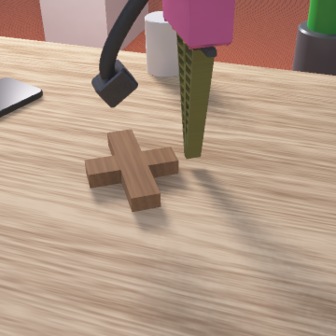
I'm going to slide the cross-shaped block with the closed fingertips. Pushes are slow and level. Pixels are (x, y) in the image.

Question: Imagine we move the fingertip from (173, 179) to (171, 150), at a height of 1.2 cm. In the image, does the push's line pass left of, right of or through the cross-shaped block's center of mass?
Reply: Right of it

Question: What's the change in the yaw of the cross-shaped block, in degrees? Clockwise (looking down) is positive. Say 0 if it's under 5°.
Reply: -28
